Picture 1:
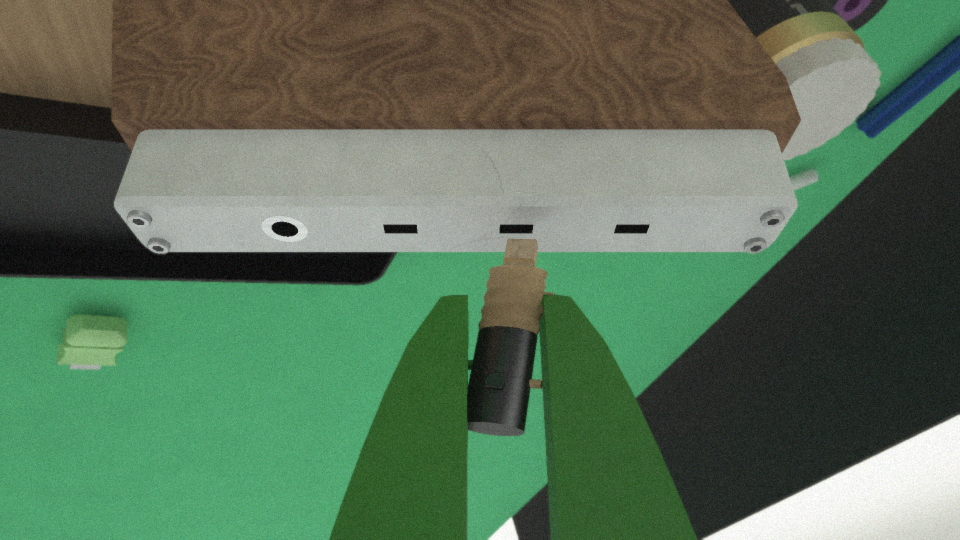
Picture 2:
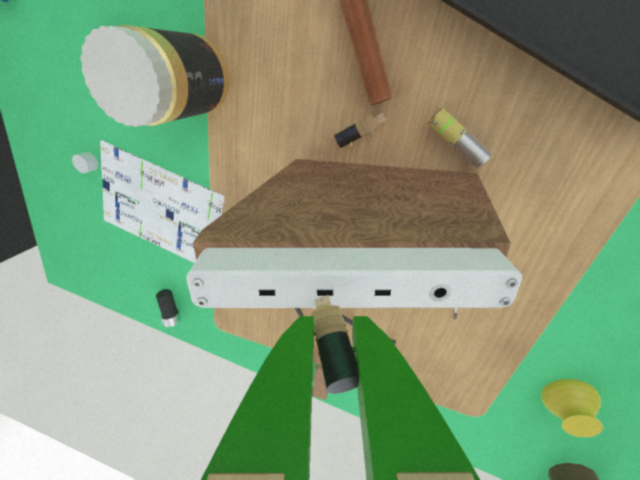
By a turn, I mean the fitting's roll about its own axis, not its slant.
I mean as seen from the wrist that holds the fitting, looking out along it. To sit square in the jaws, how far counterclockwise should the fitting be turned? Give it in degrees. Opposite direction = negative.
-12

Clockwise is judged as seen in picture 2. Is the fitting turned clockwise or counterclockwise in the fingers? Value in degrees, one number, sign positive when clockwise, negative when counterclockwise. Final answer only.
-12

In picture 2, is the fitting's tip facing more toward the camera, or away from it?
Away
